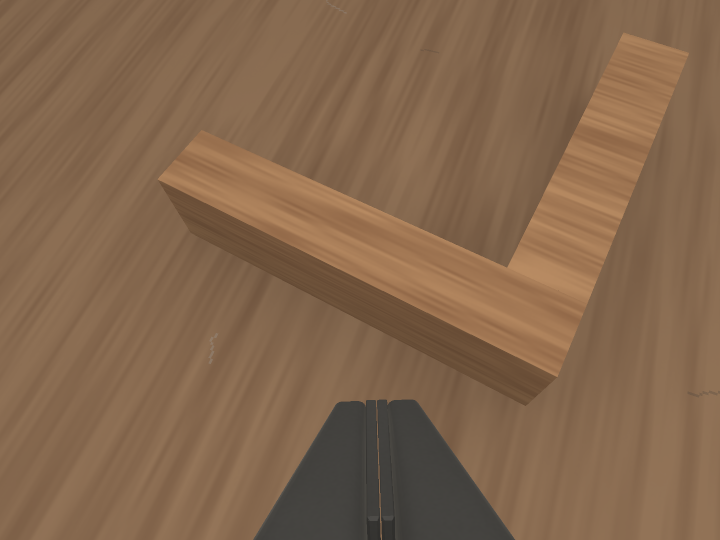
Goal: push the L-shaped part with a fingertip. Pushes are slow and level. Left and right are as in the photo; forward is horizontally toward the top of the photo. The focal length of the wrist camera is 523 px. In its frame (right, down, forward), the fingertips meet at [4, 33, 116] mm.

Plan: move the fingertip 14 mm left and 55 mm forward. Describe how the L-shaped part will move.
It slides, and turns clockwise by about 20° (seen from above).

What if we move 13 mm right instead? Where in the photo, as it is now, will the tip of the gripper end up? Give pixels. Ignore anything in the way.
[437, 419]

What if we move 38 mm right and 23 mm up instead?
[587, 392]
